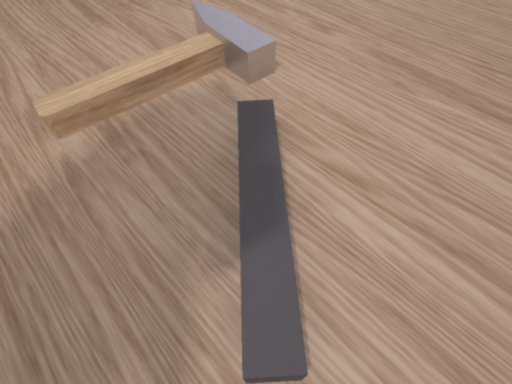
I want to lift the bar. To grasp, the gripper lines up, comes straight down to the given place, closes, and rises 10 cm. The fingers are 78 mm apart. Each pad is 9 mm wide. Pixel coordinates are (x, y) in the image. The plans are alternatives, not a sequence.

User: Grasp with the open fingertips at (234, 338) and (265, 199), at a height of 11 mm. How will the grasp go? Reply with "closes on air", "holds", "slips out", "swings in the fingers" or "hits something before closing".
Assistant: hits something before closing

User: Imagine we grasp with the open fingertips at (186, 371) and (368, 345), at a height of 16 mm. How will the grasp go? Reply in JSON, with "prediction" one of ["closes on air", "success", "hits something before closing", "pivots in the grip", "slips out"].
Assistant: {"prediction": "success"}

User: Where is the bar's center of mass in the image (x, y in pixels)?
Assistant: (262, 211)

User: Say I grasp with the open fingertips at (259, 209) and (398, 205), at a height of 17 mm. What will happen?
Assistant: A finger hits the bar on the way in.

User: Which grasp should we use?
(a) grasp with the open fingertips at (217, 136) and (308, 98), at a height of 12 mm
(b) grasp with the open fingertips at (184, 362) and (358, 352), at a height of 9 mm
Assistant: (b)

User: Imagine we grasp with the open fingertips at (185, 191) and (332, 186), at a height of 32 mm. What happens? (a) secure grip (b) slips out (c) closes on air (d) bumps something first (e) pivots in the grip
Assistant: c

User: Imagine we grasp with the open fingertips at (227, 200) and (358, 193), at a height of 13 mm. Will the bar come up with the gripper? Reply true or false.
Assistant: true
